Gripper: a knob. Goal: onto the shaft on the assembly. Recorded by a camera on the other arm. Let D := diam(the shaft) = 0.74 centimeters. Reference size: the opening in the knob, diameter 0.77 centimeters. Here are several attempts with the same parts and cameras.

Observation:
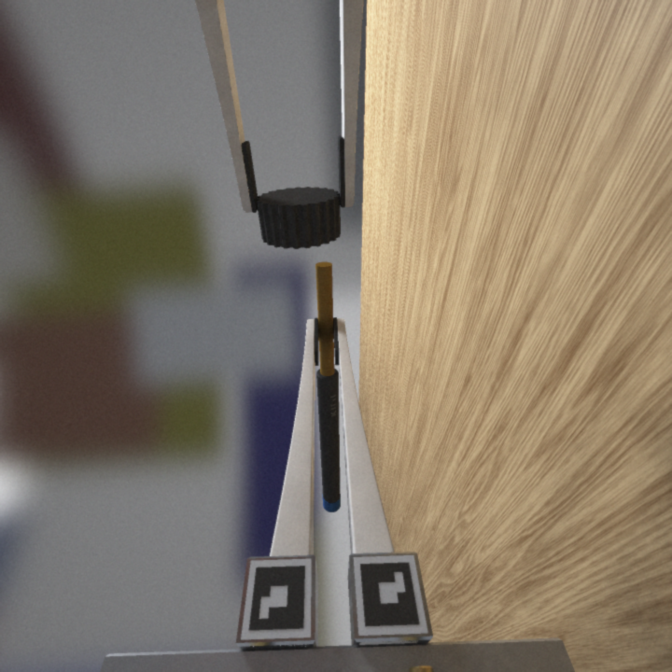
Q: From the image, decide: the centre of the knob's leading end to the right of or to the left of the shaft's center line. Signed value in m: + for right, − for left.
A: -0.0091
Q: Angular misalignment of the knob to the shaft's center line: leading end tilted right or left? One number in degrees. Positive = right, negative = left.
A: 1
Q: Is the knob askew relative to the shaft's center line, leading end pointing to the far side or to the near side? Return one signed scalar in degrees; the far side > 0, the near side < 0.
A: 5

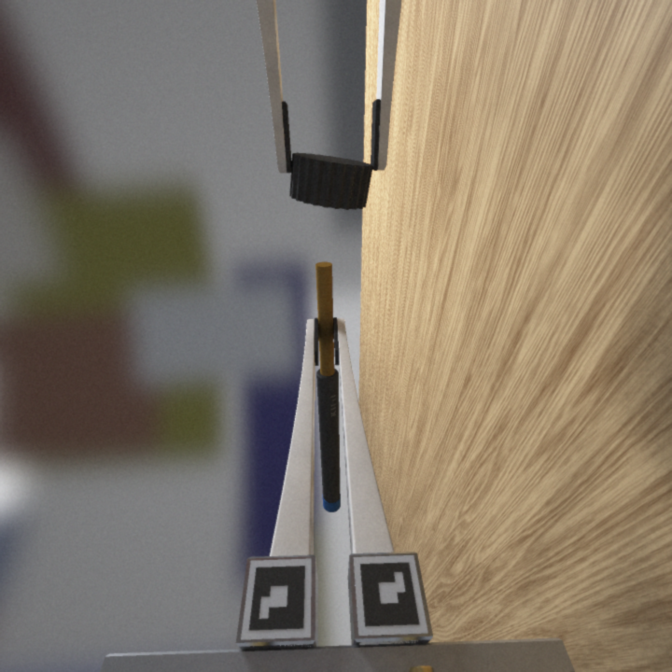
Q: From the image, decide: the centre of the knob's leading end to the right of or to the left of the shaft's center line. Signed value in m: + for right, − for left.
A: 0.0027
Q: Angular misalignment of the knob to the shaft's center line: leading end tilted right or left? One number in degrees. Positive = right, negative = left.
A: -9
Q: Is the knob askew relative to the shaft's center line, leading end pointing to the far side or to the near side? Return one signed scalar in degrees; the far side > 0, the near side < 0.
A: 2

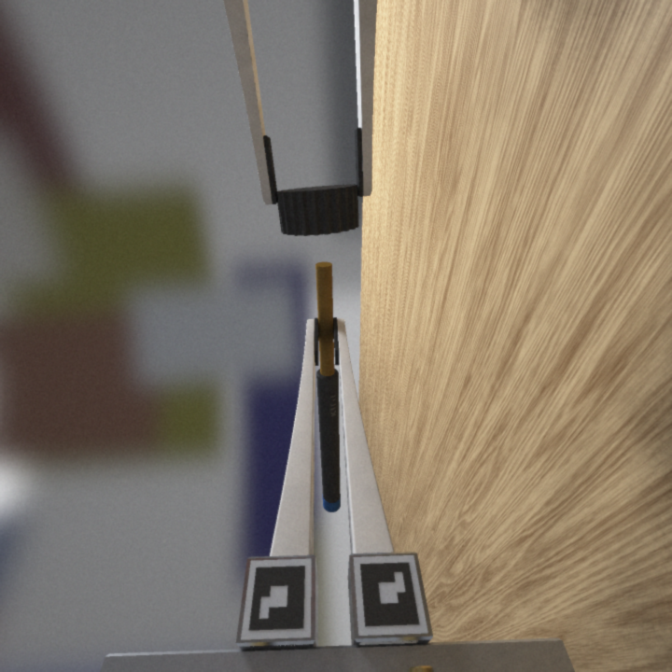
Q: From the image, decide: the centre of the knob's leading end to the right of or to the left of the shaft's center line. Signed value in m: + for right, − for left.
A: -0.0010
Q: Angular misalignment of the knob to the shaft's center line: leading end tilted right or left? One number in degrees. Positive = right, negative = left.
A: 3
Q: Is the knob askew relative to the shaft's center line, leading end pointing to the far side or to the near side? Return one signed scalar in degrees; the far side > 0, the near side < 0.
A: -3

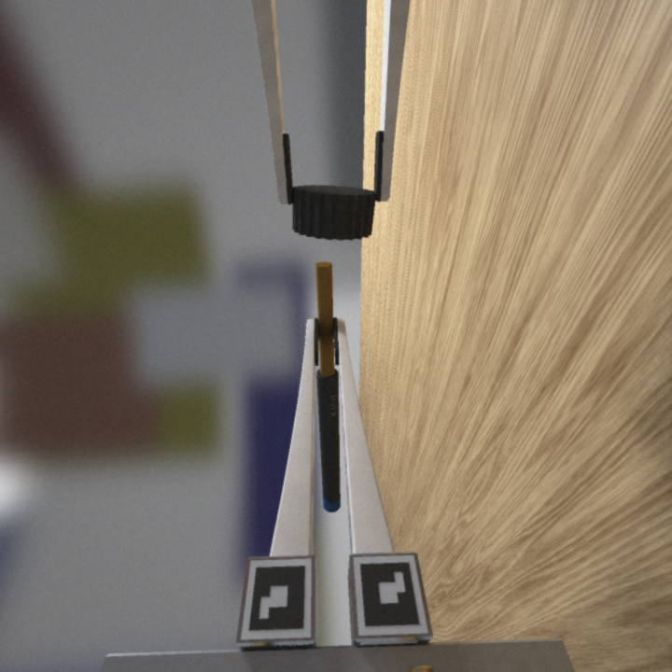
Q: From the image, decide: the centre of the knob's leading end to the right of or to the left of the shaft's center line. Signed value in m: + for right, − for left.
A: 0.0040
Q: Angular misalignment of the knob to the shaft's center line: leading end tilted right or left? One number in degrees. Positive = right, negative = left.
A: -5
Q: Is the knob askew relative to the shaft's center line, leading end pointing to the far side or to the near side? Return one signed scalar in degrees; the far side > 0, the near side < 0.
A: 0

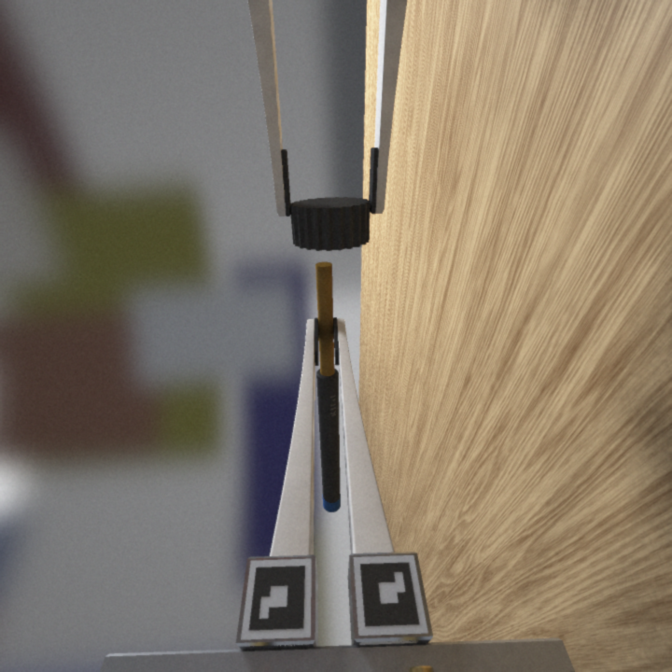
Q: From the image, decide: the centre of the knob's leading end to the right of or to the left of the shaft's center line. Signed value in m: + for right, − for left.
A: 0.0035
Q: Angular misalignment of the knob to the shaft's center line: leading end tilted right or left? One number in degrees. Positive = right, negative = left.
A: 1
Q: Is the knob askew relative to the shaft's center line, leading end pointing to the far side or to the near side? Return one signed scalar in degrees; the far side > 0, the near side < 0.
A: 0

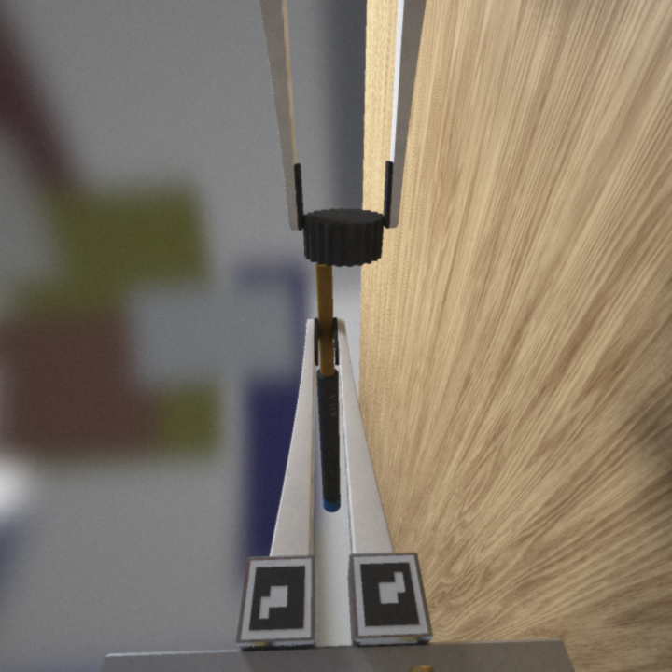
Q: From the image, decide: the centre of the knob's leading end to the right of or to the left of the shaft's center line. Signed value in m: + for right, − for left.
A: 0.0085
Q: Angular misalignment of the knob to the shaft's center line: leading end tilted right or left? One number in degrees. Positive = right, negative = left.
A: -1
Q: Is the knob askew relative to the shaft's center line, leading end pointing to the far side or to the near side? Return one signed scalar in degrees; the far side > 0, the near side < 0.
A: 2

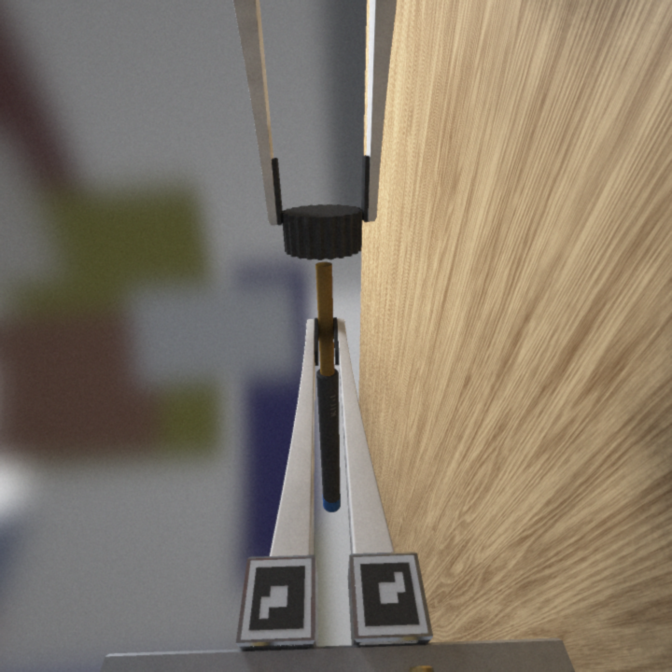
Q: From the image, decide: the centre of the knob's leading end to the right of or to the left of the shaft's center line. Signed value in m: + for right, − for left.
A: 0.0000
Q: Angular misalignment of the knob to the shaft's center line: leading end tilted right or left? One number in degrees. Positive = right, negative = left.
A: 0
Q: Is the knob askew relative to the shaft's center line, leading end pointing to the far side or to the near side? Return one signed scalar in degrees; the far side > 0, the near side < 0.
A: 0

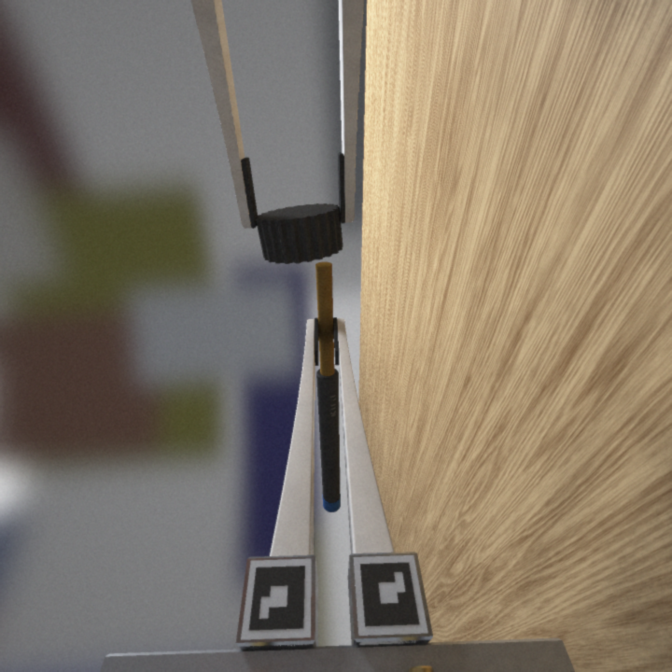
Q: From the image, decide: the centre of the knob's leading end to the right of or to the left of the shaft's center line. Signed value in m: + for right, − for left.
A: -0.0085
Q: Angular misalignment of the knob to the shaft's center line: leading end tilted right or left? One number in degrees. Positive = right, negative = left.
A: 5
